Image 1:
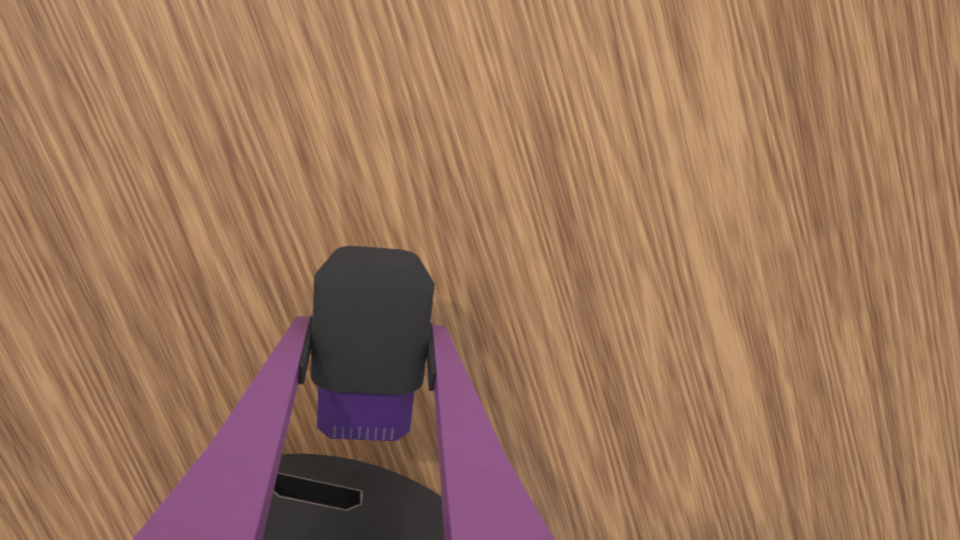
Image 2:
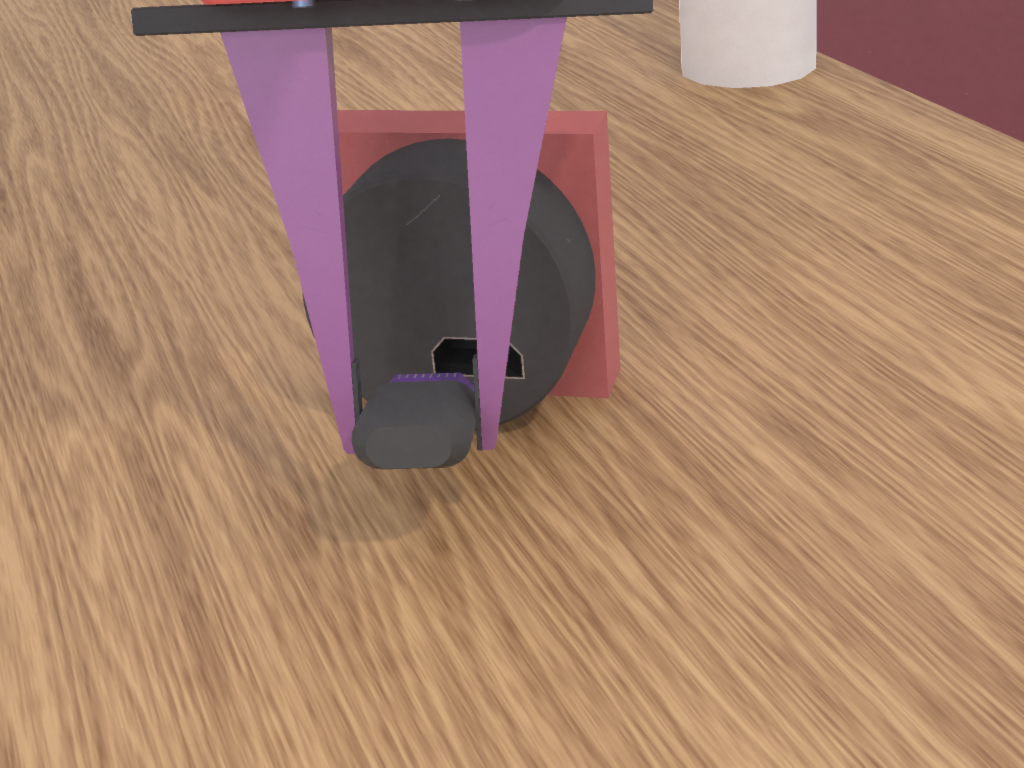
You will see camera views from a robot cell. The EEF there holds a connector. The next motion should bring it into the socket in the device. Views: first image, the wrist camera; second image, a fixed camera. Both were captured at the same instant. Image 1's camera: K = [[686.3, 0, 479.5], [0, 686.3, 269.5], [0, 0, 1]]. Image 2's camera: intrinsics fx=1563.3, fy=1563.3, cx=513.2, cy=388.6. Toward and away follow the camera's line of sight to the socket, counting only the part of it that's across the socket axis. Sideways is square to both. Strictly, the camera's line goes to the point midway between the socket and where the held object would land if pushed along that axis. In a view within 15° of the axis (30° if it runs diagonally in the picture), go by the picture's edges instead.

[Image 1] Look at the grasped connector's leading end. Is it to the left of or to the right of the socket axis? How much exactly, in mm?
7 mm right
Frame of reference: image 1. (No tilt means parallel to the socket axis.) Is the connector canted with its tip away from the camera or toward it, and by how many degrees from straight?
Tip away from the camera, 15.1°
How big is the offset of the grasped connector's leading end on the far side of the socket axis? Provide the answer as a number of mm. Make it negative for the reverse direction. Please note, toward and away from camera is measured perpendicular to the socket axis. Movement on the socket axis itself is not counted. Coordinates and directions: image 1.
1
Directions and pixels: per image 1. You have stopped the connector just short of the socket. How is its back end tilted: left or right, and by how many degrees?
Left, 10.8°
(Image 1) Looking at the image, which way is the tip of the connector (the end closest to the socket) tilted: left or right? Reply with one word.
right
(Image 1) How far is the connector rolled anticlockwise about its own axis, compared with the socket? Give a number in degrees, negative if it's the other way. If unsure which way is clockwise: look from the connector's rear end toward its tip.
0.0
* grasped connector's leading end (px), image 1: (363, 428)
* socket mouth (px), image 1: (314, 492)
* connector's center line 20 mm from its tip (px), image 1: (369, 360)
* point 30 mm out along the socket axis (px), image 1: (348, 382)
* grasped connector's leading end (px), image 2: (429, 392)
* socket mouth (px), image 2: (477, 357)
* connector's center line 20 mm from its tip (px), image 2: (421, 414)
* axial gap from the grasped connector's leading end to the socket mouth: 20 mm
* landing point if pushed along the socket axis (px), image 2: (450, 356)
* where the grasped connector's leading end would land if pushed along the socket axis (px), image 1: (342, 497)
